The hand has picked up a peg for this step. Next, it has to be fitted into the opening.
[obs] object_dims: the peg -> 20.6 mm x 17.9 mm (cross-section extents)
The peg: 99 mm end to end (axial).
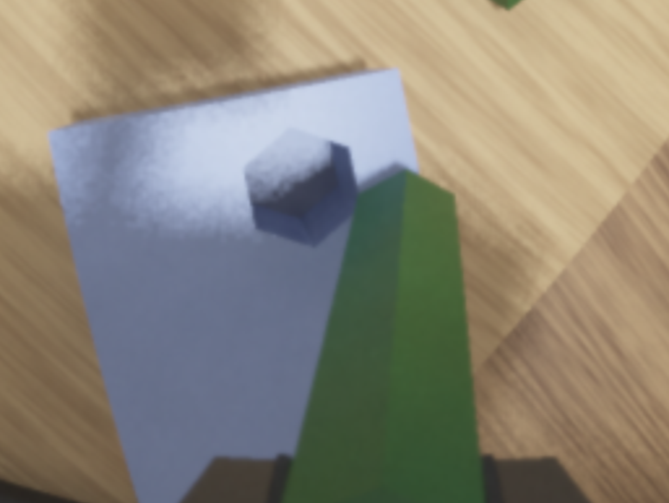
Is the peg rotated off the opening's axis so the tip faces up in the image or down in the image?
Up
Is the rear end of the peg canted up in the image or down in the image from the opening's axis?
Down
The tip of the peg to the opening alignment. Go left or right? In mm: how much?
18.8 mm left
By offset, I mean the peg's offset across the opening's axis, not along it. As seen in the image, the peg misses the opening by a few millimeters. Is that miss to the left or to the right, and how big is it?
To the right, 18.8 mm
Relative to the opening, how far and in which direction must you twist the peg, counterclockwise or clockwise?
Twist it 11° counterclockwise.
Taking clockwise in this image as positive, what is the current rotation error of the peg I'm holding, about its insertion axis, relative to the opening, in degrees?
+11°
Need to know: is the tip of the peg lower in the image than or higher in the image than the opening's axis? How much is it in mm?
5.6 mm lower
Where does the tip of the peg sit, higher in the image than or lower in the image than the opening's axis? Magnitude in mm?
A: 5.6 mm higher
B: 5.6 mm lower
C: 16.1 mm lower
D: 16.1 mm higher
B
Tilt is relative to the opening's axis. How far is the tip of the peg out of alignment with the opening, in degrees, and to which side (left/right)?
12 degrees, right
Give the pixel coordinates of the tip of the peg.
(406, 220)
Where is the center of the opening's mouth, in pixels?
(302, 187)
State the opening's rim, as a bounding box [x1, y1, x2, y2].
[244, 129, 360, 245]
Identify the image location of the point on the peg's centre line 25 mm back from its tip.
(403, 270)
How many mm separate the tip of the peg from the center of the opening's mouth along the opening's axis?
Hard to tell when looking along the axis: about 0 to 14 mm. A look from the side would help.
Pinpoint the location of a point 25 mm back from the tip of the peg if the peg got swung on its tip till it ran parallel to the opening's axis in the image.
(437, 244)
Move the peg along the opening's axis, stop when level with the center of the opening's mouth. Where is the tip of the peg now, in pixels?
(399, 214)
